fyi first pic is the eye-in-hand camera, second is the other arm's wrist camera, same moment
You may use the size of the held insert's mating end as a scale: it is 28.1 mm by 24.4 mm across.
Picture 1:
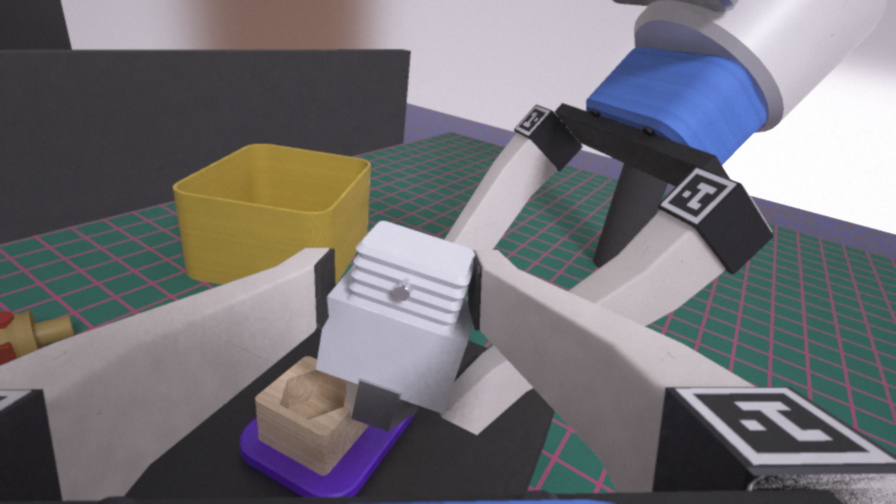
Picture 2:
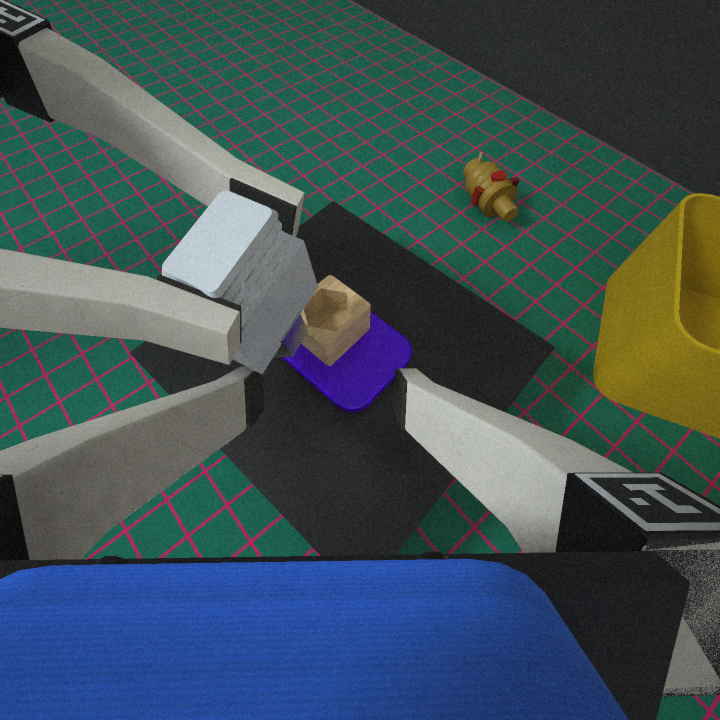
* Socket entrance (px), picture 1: [315, 392]
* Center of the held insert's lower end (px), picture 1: [380, 402]
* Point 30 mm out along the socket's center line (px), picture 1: [314, 334]
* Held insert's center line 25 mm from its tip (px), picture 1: [393, 352]
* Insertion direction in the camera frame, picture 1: [-0.12, 0.88, 0.47]
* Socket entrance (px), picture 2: [328, 309]
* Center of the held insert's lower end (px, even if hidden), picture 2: [279, 334]
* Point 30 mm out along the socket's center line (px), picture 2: [322, 270]
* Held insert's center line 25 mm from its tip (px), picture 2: [263, 309]
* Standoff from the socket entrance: 12.0 mm
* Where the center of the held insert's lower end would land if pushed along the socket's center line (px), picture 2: [284, 346]
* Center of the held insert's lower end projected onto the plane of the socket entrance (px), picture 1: [378, 425]
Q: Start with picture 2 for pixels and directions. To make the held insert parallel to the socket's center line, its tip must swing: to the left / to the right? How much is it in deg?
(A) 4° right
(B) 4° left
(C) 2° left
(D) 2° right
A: B
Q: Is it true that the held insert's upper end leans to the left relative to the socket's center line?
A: Yes
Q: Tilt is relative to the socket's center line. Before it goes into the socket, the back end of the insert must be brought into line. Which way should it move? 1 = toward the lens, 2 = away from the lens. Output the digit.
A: 2
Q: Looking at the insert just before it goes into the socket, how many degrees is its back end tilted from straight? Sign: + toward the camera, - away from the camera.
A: +6°
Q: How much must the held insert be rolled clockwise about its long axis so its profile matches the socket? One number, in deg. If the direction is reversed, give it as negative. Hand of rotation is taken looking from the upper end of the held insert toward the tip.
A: +14
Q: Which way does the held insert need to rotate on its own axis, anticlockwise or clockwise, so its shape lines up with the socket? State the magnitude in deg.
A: 14° clockwise
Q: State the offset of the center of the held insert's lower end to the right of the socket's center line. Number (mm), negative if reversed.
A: -26.6
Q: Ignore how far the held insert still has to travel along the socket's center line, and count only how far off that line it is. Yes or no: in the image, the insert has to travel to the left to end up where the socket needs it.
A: No
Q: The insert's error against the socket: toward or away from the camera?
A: Toward
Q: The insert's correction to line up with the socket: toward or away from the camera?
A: Away
